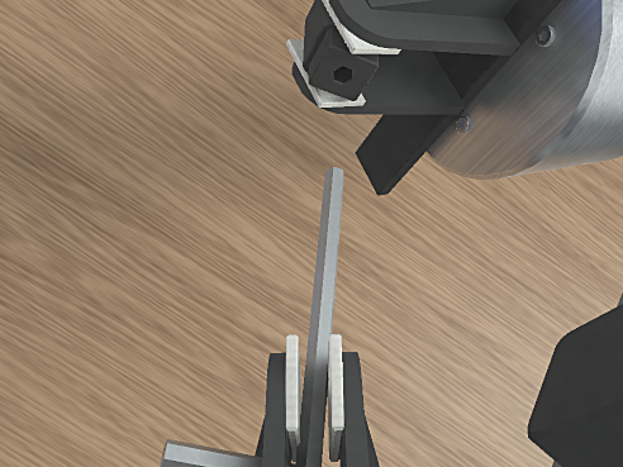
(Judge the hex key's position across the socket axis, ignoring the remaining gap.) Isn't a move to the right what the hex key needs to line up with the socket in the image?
Yes
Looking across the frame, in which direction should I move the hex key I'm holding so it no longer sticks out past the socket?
To the right.
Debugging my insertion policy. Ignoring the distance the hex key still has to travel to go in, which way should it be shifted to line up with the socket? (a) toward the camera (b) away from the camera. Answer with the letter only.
b
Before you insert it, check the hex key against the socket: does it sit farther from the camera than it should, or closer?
Closer
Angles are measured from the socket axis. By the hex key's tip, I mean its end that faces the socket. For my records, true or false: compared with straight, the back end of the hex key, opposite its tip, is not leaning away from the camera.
True
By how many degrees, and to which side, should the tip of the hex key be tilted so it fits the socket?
3° to the left
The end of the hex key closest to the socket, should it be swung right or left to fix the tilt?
It should be swung left.
